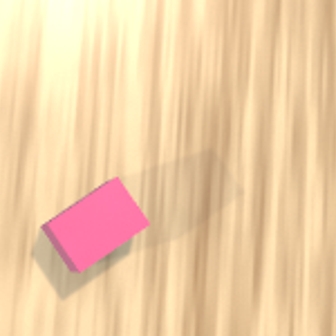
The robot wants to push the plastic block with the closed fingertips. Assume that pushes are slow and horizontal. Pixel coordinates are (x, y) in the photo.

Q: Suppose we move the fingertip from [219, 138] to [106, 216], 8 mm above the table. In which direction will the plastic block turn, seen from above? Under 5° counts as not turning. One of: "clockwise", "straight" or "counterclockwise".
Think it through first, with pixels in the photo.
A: In the photo, it goes mostly left.
The center of mass is at [93, 225].
The push's line passes through the center of mass.
Pushing left, through the center of mass, slides it with almost no turn.
Answer: straight
